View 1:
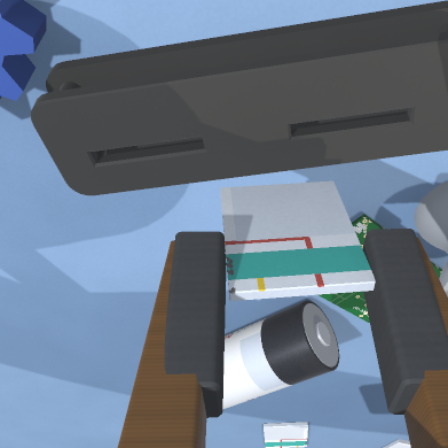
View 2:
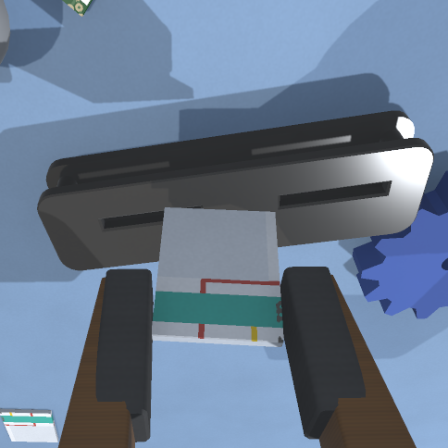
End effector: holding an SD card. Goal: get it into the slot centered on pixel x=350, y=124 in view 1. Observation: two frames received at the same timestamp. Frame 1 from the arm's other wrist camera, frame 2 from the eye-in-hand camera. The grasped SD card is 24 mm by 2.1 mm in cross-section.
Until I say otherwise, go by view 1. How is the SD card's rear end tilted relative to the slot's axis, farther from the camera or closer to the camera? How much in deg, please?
closer, 8 deg

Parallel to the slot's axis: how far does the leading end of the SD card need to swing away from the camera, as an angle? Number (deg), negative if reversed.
-8

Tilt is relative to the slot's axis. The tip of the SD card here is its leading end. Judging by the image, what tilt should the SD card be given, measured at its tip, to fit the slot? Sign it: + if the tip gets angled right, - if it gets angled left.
6°

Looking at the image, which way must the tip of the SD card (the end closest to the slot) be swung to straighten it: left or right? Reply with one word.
right

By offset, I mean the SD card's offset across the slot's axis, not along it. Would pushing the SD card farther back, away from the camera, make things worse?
Yes

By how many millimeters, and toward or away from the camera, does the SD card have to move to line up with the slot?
5.4 mm toward the camera.

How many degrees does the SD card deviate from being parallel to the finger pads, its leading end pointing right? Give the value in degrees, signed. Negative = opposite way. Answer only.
-5

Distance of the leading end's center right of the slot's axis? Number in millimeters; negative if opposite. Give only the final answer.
-17.2

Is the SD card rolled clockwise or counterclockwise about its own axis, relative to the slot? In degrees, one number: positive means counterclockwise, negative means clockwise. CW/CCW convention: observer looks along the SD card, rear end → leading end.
-8

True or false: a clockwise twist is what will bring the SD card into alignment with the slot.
False

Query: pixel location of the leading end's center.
[277, 188]

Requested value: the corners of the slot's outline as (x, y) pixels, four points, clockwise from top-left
[290, 125], [412, 109], [410, 122], [291, 138]

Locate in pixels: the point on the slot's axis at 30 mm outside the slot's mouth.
[376, 225]

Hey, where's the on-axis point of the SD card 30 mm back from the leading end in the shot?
[301, 283]

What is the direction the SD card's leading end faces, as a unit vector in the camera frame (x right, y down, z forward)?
[-0.09, -0.66, 0.75]

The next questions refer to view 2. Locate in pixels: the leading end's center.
[219, 212]

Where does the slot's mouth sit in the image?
[151, 218]

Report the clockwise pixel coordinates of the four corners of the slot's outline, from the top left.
[100, 220], [200, 207], [202, 217], [103, 230]

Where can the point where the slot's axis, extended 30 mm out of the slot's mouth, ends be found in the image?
[147, 310]

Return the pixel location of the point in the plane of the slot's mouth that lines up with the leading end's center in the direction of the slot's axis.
[216, 187]

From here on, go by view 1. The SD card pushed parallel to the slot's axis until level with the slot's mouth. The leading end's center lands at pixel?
[274, 160]
